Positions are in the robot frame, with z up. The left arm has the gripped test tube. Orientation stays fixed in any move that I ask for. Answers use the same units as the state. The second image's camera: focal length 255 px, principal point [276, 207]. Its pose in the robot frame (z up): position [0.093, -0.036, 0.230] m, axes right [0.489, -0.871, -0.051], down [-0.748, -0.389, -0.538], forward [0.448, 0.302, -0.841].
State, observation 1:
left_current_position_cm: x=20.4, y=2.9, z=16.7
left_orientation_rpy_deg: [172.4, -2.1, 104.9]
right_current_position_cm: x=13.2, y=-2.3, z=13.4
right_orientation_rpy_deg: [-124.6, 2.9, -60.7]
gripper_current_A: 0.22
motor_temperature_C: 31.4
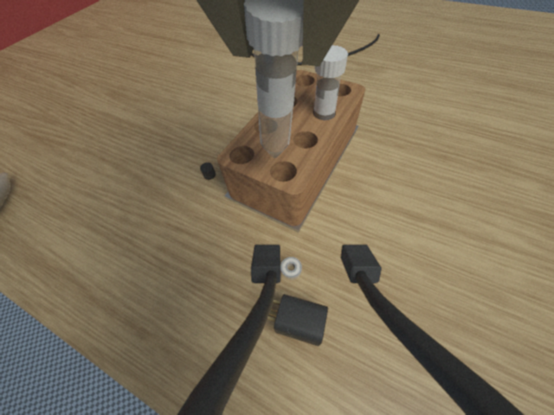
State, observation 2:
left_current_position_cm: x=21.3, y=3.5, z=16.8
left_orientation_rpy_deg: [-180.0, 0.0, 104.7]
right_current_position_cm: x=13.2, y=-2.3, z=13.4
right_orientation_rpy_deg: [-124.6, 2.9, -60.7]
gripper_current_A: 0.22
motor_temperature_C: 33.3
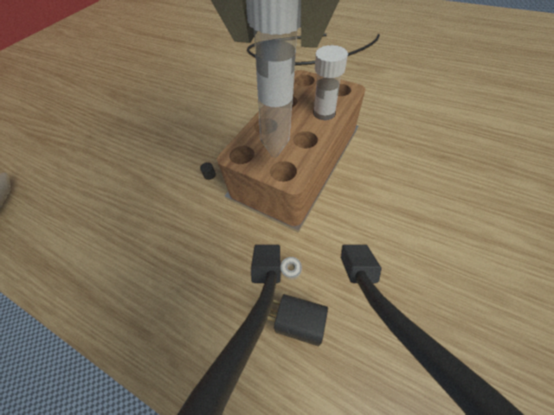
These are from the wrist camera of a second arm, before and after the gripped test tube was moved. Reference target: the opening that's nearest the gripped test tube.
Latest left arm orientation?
[-180.0, 0.0, 104.7]

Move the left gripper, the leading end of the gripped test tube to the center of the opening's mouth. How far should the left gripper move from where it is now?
x=0.8, y=-0.3, z=-2.5

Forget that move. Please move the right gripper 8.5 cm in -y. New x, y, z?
x=13.2, y=-10.8, z=13.4
